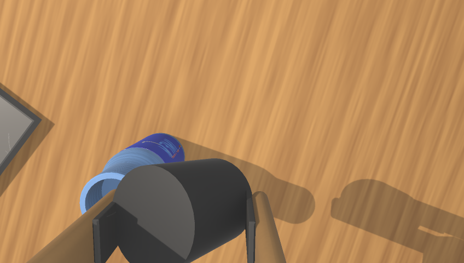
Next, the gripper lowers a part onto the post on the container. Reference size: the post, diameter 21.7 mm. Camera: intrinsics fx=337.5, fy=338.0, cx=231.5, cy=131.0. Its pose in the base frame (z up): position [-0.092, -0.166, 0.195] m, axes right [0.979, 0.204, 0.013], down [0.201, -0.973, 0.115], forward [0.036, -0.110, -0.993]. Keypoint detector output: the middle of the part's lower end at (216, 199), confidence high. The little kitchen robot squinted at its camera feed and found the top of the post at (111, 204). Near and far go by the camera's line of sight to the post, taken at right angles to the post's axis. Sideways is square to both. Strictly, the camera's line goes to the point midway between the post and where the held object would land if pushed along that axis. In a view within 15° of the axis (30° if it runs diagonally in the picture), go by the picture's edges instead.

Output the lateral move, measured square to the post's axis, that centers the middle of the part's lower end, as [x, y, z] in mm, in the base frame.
[-33.9, -10.8, 0.0]
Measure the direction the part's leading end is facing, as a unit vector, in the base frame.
[0.51, -0.01, -0.86]
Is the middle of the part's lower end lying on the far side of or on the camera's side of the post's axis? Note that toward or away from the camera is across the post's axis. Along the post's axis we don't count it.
camera's side
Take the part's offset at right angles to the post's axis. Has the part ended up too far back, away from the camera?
No
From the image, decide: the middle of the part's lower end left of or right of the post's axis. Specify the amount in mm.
28.4 mm right
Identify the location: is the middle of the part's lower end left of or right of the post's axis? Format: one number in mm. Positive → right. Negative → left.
28.4
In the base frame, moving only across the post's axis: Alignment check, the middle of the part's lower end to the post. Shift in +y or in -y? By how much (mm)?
10.8 mm -y
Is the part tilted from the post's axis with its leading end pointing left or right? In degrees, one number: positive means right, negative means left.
29
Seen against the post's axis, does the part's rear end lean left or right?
left
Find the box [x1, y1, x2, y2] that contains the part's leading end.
[183, 158, 253, 241]
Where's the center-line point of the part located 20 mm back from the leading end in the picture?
(176, 211)
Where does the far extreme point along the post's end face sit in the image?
(96, 229)
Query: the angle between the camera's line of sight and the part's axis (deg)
33
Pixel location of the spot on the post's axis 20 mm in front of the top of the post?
(87, 228)
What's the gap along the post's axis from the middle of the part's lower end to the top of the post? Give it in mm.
6.6 mm
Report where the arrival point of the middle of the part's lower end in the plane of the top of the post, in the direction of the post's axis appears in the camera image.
(216, 193)
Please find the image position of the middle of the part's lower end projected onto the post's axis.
(104, 211)
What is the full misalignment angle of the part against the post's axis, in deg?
30
